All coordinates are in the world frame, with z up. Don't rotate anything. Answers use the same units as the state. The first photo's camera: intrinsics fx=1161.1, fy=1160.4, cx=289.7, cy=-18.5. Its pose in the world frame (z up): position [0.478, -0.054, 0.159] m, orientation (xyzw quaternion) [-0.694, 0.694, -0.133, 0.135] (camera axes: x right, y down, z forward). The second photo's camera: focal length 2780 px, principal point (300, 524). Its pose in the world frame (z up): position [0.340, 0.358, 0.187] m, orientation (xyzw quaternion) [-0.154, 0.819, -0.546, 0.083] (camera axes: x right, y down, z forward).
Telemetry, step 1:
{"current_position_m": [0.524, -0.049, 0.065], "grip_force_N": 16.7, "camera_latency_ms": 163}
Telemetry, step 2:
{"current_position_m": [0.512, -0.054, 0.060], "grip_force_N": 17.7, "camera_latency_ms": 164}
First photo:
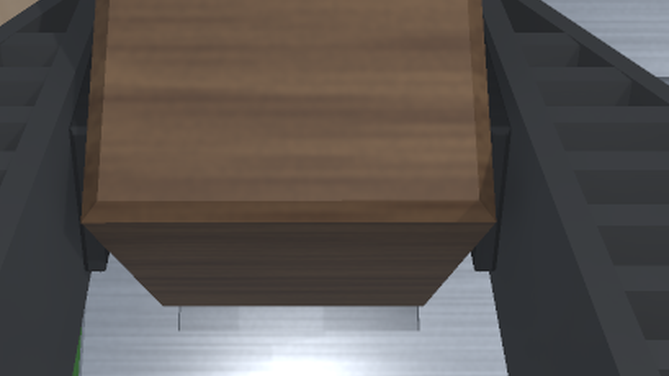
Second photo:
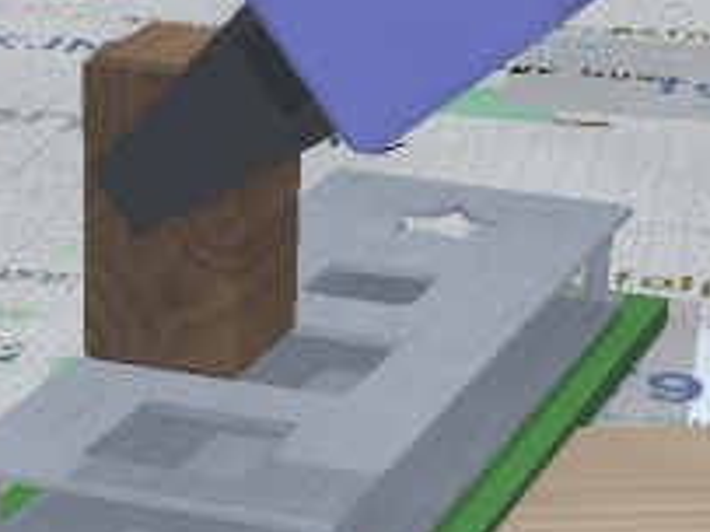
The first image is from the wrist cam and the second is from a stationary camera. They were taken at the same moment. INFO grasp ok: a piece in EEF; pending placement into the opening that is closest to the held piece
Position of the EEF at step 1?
[0.524, -0.049, 0.065]
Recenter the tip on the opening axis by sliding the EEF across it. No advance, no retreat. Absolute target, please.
[0.512, -0.055, 0.060]
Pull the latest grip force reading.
17.7 N
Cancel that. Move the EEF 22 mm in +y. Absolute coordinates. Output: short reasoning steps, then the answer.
Now at [0.512, -0.054, 0.060]
Move by [0.000, 0.022, 0.000]
x: 0.512 + 0.000 = 0.512
y: -0.054 + 0.022 = -0.032
z: 0.060 + 0.000 = 0.060
Answer: [0.512, -0.032, 0.060]
